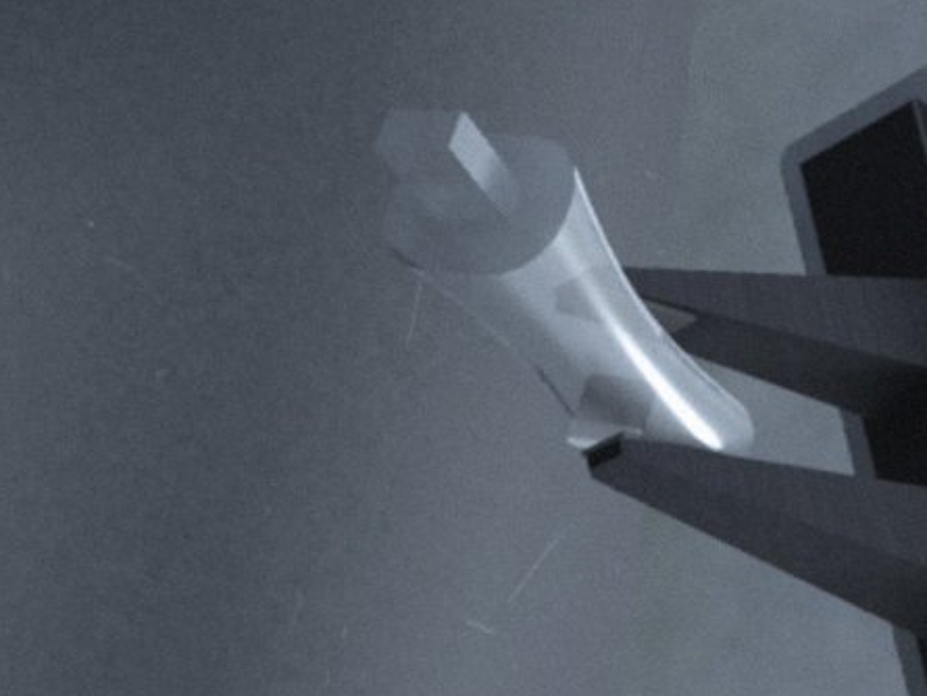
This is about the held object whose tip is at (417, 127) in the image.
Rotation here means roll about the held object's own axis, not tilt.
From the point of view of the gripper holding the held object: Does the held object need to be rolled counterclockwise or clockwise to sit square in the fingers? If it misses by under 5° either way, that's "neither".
clockwise

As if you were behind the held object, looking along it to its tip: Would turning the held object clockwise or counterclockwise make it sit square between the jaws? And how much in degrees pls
clockwise, 26.0°

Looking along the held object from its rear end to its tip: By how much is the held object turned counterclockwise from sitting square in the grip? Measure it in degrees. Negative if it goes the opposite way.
26.0

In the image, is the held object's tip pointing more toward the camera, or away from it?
toward

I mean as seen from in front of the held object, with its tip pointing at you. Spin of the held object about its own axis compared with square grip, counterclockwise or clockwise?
clockwise
